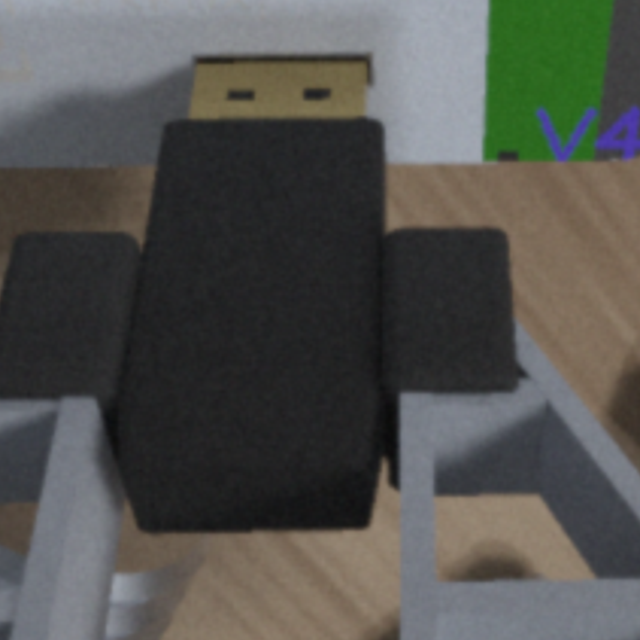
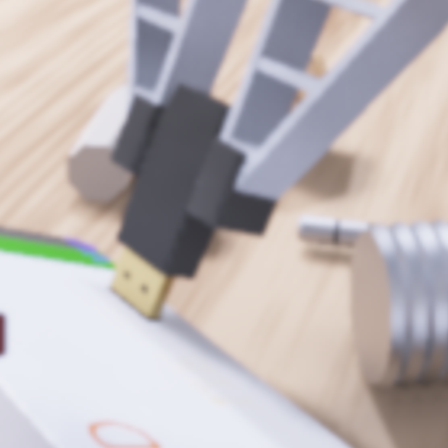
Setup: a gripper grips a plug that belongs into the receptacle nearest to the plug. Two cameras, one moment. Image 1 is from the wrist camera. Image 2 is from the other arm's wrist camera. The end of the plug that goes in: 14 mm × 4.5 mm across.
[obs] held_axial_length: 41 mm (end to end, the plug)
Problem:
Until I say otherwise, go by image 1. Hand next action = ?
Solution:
It's lined up and straight, so slide it straight in.
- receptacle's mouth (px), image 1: (284, 79)
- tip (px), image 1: (284, 82)
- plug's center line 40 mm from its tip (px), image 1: (250, 485)
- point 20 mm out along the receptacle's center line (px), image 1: (270, 254)
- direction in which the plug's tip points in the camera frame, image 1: [-0.02, -0.77, 0.63]
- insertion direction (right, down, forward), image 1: [-0.02, -0.77, 0.63]
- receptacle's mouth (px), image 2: (136, 304)
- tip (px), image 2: (136, 303)
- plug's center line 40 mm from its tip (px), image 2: (213, 105)
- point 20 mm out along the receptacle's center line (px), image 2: (174, 208)
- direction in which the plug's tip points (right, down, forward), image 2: [-0.34, 0.91, 0.23]
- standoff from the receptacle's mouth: 0.3 mm
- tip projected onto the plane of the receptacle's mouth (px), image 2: (136, 304)
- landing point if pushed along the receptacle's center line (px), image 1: (284, 79)
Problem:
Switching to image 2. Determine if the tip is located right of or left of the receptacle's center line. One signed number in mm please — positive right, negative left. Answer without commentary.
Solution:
0.0
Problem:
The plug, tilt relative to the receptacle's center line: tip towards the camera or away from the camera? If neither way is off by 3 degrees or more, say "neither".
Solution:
neither
